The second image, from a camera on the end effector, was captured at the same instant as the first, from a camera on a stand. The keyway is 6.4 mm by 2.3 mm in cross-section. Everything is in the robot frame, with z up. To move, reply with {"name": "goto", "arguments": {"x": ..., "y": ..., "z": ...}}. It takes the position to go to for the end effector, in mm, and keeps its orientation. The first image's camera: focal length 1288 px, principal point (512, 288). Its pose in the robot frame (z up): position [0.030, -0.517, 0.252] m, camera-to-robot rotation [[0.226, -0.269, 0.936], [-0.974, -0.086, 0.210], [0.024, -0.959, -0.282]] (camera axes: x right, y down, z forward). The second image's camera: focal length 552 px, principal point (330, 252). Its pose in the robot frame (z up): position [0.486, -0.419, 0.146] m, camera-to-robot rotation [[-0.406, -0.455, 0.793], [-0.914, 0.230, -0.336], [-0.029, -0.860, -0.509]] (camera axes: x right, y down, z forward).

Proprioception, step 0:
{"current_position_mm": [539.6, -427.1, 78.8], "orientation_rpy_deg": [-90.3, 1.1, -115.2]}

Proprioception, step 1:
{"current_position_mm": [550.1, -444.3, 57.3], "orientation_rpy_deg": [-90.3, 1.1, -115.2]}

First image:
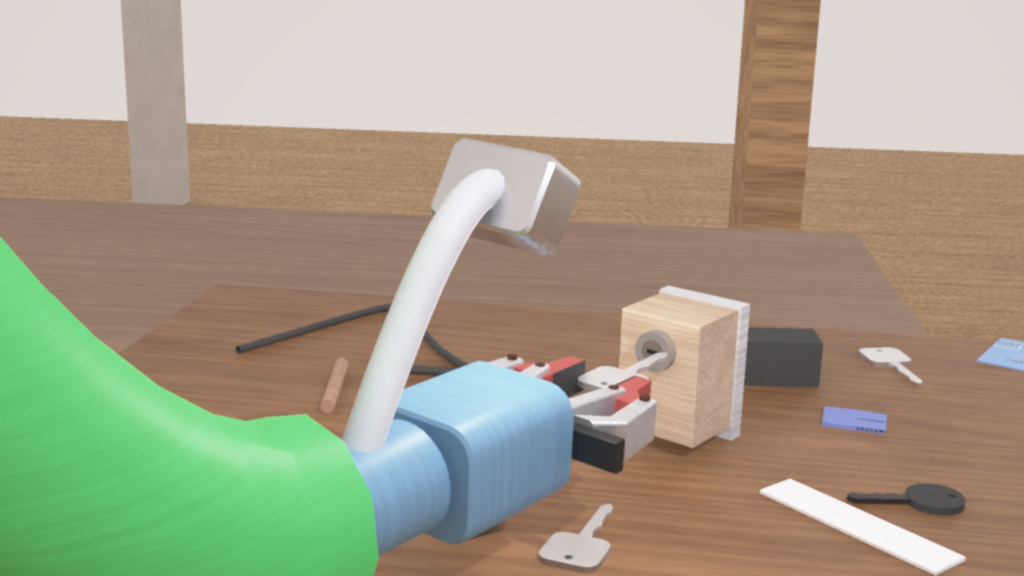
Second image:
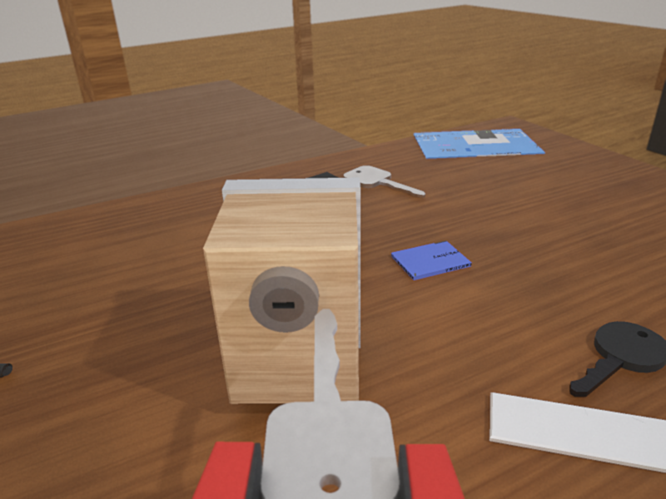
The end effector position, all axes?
[550.1, -444.3, 57.3]

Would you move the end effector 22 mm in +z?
{"name": "goto", "arguments": {"x": 550.1, "y": -444.3, "z": 79.3}}
